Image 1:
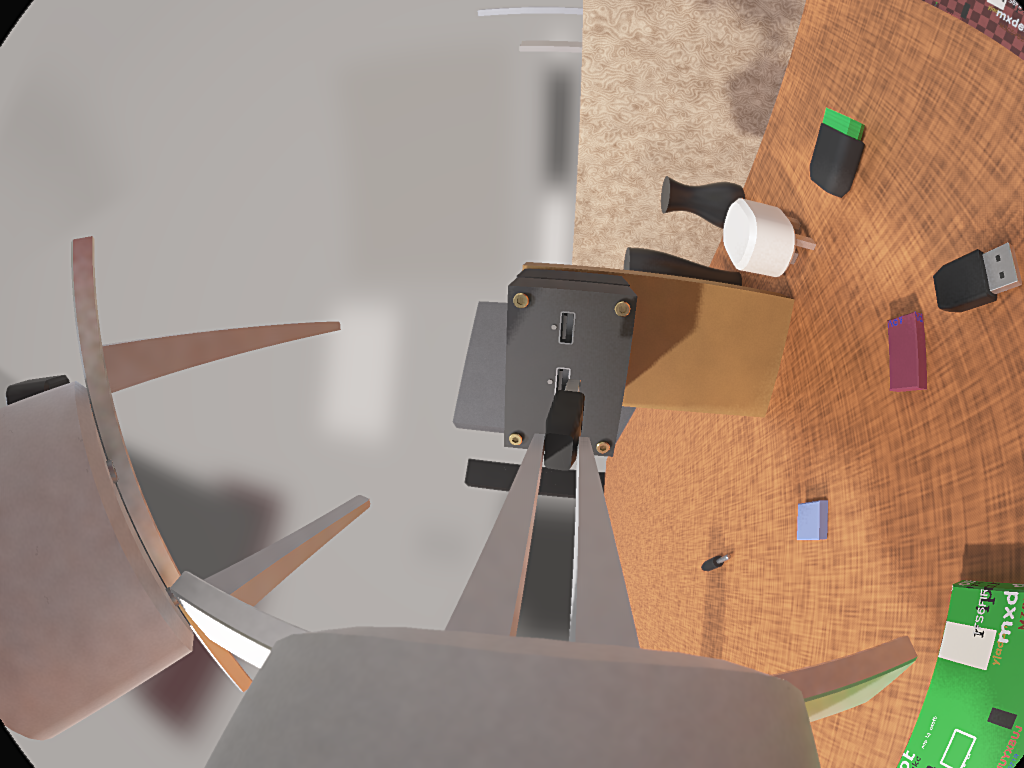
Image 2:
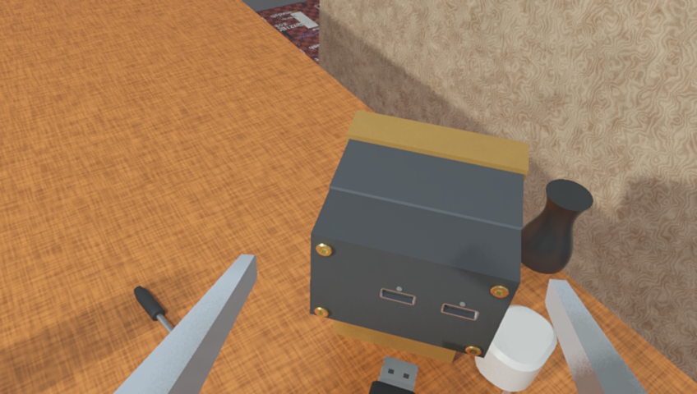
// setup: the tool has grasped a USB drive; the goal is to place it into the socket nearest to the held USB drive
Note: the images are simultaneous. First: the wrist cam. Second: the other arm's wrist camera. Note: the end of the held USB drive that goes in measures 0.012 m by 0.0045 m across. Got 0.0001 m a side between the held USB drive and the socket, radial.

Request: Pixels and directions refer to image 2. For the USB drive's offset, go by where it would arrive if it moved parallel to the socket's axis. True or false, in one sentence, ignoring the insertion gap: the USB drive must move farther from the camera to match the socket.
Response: False, it must not move farther from the camera.

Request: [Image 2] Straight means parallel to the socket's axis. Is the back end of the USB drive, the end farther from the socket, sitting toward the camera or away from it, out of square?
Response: Toward the camera

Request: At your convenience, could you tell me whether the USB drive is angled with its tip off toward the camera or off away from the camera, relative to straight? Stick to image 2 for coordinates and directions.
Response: Away

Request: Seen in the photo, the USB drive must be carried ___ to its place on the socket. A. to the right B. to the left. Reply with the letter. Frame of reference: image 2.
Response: B

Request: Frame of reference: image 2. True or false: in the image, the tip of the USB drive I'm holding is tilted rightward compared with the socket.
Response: True

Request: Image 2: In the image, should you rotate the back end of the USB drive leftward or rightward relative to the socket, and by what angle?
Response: Rightward, 3°
